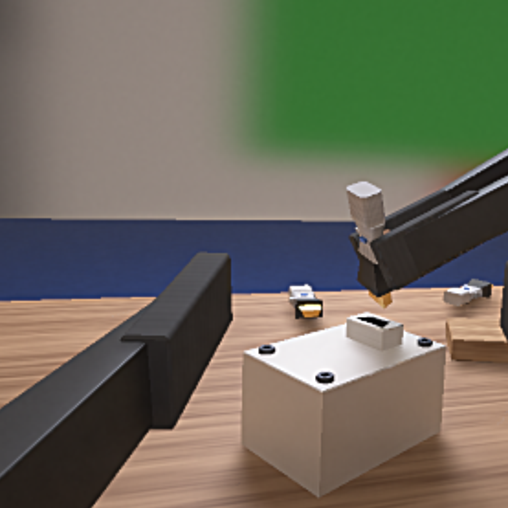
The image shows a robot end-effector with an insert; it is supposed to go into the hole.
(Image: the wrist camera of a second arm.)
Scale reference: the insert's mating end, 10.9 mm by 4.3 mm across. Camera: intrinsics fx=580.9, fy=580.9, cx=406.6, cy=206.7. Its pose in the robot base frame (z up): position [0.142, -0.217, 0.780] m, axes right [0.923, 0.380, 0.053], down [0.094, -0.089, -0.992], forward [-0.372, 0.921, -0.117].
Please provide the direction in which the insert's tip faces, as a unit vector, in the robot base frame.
[0.04, 0.35, -0.94]
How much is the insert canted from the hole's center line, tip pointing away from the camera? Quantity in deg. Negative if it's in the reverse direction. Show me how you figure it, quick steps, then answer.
If it were straight, the insert would be seen about 74° from end-on
It's seen about 57° from end-on
Its tail end leans 74 - 57 = 17° toward the camera, so its tip points away from the camera
So: 17
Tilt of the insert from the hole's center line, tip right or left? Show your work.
Tip at (381, 300)
30 mm back along its center line: (369, 225)
If it were straight, that would be at (386, 217)
The difference has a component of 15.9 px left
At about 2.92 px/mm, that's 15.9 / 2.92 = 5.4 mm
Its tail end leans asin(5.4 / 30) = 10° that way, so its tip points right
So: right
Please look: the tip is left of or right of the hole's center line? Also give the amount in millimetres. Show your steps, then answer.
Tip at (381, 300), hole at (374, 320)
Gap along the axis ≈ 6.9 mm
Pushed straight in, it lands at (381, 319)
Its miss has a component of 6.1 px right
Scale that way ≈ 2.81 px/mm
Offset = 6.1 / 2.81 = 2.2 mm
So: right, 2.2 mm
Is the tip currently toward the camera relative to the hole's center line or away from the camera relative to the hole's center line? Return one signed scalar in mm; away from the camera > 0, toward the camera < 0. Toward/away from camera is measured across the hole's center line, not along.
2.1
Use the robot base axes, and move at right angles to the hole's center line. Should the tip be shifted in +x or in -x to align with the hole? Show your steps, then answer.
Move right ≈ -2.2 mm, along [0.91, 0.41, 0.00]
Move away from the camera ≈ -2.1 mm, along [-0.41, 0.91, 0.00]
x: -2.2 × 0.91 + -2.1 × -0.41 = -1.1 mm
So: -x
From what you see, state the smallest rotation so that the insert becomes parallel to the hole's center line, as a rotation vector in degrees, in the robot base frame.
[-20, 2, 0]
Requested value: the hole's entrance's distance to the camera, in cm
21.0 cm
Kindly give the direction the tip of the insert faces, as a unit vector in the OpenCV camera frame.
[0.12, 0.90, 0.41]
